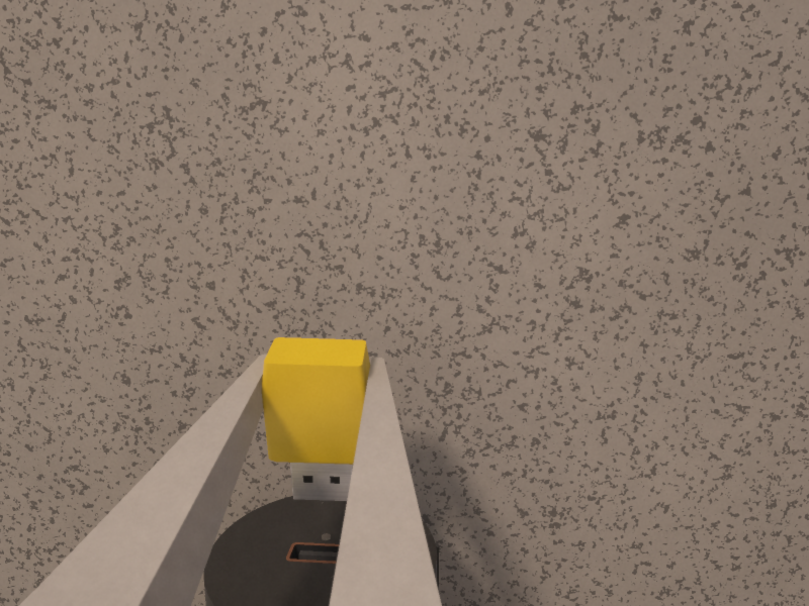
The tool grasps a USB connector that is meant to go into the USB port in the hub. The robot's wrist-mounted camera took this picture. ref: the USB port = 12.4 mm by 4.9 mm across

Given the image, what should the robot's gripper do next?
Tilt the USB connector's tail end 14 degrees farther from the camera, pivoting on its leading end. Twist it 3 degrees clockwise, as seen from its tail end. Move the USB connector 1.0 mm left and 0.6 mm farther from the camera. Then guide it straight in.

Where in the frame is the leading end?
(324, 492)

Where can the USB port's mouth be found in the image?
(321, 553)

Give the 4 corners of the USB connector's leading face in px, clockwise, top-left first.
(297, 484), (354, 485), (352, 502), (292, 500)

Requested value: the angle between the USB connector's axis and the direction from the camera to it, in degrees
46

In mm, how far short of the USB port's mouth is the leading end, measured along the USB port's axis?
14.1 mm

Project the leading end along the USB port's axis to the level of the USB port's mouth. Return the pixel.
(325, 554)

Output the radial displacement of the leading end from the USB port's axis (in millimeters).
1.2
